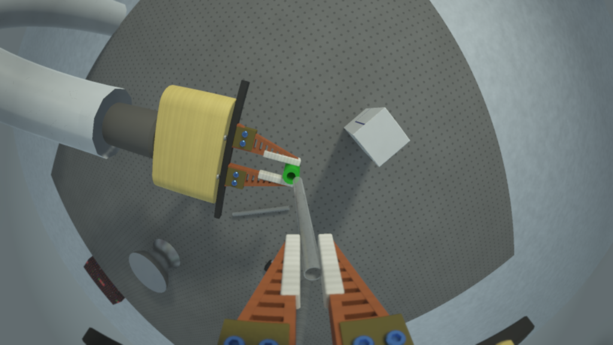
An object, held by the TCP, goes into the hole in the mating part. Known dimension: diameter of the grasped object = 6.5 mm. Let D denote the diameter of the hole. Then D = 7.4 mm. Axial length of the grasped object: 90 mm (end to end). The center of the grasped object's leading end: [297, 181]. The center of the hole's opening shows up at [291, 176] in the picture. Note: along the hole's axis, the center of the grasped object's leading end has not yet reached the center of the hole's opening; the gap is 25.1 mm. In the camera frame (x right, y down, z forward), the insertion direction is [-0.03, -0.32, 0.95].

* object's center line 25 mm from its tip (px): [300, 195]
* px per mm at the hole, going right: 1.2
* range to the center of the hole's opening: 18.0 cm
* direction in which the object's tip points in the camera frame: [-0.10, -0.31, 0.94]
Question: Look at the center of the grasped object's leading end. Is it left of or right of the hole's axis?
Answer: right
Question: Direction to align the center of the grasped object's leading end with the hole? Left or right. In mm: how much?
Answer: 5.2 mm left
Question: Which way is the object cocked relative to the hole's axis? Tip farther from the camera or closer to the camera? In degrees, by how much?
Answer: 1° farther
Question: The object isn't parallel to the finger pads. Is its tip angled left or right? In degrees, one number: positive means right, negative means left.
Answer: -4
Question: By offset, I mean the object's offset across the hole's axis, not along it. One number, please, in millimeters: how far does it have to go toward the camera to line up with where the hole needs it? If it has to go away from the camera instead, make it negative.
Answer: -5.9 mm
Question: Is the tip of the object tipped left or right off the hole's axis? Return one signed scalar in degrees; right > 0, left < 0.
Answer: -4
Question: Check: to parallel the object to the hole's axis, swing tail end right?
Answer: no
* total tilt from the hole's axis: 4°
